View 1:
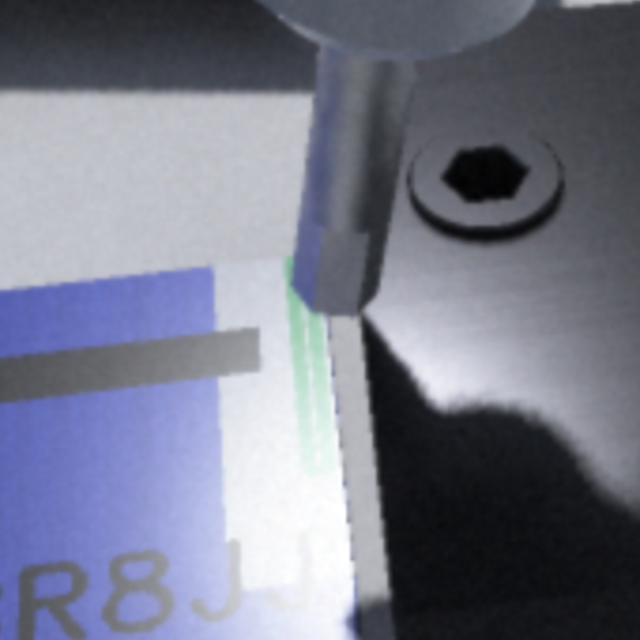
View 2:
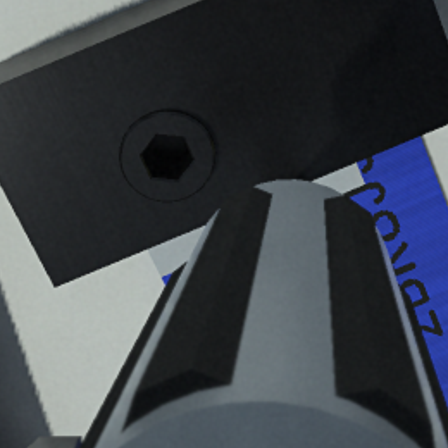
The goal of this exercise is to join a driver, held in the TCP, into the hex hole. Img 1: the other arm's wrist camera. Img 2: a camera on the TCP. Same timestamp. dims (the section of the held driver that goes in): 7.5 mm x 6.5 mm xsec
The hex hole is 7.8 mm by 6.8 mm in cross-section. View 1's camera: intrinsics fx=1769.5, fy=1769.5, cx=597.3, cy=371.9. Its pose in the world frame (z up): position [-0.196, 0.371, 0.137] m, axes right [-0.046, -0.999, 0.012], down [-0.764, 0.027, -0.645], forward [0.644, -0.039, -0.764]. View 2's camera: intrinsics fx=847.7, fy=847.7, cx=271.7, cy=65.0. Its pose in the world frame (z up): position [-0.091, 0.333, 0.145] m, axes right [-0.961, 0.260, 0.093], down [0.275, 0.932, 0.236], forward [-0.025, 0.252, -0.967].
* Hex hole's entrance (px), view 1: (485, 173)
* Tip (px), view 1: (333, 293)
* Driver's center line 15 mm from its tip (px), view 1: (354, 155)
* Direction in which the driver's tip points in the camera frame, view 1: [-0.21, 0.70, 0.68]
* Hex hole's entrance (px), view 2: (167, 158)
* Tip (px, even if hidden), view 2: (296, 209)
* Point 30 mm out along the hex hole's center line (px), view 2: (160, 246)
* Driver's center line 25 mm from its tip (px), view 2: (292, 257)
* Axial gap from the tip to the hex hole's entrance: 2.1 mm
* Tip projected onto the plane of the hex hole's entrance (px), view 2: (294, 204)
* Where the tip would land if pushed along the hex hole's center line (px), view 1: (336, 309)
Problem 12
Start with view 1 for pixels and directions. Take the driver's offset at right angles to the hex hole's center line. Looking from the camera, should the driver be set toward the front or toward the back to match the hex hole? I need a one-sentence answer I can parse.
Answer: It should be set toward the back.
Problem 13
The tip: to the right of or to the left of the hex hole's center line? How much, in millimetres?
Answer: 14.3 mm left
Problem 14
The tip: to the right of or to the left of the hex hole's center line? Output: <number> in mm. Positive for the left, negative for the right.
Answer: 14.3
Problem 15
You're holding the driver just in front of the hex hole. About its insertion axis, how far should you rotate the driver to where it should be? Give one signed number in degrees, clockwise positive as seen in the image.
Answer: -5°
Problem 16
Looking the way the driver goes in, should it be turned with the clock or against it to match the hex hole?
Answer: Against it
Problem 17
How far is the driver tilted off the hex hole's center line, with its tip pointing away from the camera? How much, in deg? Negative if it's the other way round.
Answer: -4
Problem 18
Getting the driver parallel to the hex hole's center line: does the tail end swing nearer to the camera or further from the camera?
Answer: Nearer
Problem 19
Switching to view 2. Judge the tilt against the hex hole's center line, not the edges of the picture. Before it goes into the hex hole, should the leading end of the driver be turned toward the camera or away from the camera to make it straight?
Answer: toward
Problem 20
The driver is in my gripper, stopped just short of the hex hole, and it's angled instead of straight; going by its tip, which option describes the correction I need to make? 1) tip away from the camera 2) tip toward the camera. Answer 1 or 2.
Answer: 2
